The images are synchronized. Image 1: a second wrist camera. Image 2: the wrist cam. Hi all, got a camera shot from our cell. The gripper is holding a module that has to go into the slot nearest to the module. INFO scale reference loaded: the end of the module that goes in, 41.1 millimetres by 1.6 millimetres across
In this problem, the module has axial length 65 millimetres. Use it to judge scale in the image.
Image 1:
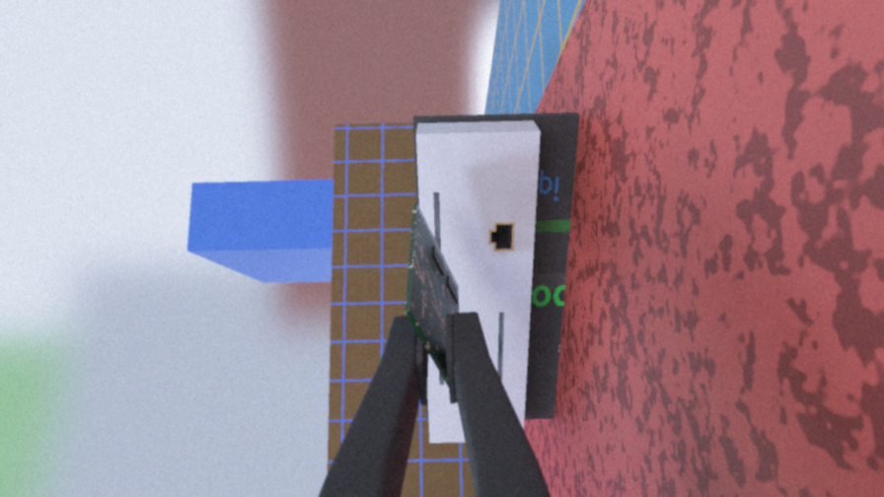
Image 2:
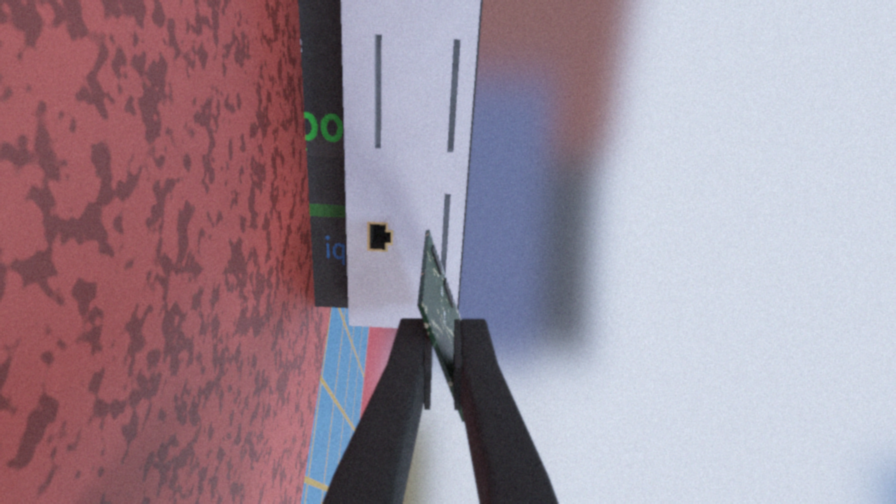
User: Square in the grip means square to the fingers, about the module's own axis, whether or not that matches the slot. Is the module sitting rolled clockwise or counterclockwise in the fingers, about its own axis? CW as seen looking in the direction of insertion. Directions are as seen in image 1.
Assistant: Counterclockwise
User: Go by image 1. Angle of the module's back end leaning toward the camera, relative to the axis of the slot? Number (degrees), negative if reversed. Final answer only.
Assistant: -5.3
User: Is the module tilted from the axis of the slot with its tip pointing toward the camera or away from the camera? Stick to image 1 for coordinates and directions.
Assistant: Toward
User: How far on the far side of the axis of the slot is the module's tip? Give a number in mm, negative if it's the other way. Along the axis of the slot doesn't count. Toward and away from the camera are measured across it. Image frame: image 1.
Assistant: -6.1
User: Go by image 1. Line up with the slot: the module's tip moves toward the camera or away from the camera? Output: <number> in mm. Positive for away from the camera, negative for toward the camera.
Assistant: 6.1
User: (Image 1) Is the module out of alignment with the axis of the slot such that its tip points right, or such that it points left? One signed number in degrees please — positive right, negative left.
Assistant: -0.5
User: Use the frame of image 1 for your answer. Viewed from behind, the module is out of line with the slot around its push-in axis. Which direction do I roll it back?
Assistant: Clockwise
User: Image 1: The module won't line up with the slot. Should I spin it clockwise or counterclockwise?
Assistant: Spin it 21.4° clockwise.
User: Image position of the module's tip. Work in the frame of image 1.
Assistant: [436, 246]
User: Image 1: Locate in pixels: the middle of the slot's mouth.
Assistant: [437, 238]
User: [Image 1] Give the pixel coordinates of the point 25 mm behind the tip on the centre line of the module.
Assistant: [436, 283]
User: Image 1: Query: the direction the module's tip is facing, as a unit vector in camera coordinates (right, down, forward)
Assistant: [-0.01, -0.52, 0.85]
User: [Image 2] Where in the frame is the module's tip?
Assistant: [444, 276]
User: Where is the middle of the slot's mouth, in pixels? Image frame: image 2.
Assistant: [444, 240]
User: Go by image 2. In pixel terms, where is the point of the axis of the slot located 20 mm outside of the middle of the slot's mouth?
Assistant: [444, 261]
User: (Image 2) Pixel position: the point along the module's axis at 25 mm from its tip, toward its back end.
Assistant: [443, 304]
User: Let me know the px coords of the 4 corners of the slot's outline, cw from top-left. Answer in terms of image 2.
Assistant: [444, 193], [450, 193], [445, 283], [439, 283]
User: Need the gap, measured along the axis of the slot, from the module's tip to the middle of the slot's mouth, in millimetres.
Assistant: 20.7
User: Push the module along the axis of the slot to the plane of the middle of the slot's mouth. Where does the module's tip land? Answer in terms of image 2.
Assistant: [444, 253]
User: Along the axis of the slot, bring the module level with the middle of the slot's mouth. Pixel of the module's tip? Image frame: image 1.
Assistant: [437, 225]
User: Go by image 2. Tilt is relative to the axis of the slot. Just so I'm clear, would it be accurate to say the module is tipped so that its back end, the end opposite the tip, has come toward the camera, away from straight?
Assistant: Yes
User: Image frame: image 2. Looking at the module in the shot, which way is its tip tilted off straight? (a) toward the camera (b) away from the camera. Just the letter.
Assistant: b
